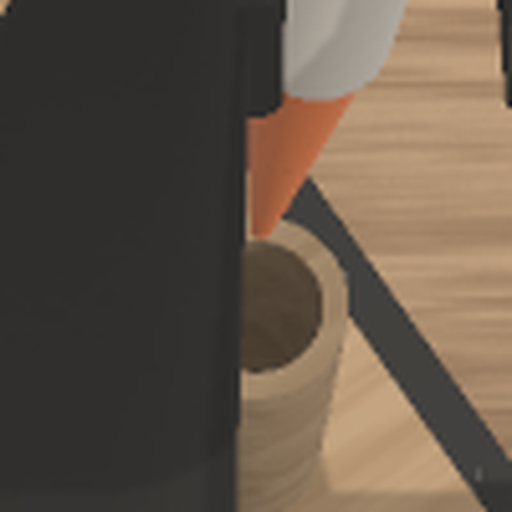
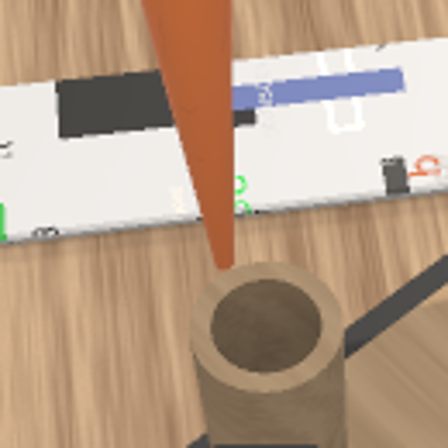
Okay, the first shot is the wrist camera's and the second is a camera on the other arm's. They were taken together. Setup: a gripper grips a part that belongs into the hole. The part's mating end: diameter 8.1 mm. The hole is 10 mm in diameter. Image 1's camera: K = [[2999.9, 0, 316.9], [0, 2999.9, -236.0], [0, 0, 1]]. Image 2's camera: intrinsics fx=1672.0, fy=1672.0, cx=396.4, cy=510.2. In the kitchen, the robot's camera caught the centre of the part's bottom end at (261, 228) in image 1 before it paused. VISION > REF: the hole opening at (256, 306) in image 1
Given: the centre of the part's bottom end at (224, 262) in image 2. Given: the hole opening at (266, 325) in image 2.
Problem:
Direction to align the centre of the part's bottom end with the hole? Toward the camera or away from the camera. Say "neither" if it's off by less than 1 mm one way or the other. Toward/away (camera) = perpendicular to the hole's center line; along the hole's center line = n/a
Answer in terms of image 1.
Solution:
Toward
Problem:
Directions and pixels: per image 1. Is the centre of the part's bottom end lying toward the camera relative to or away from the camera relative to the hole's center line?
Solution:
Away
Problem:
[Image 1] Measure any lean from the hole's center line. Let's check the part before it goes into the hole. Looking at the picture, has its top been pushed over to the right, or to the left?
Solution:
Right
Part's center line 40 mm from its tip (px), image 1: (312, 36)
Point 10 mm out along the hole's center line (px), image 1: (260, 269)
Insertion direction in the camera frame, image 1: [-0.05, 0.43, 0.90]
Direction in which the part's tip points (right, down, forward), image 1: [-0.09, 0.43, 0.90]
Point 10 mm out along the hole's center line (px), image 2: (259, 261)
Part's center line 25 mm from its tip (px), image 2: (193, 46)
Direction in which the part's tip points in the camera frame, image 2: [0.00, 0.49, 0.87]
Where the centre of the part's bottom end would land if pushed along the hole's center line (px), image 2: (233, 328)
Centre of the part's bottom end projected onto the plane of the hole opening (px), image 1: (257, 267)
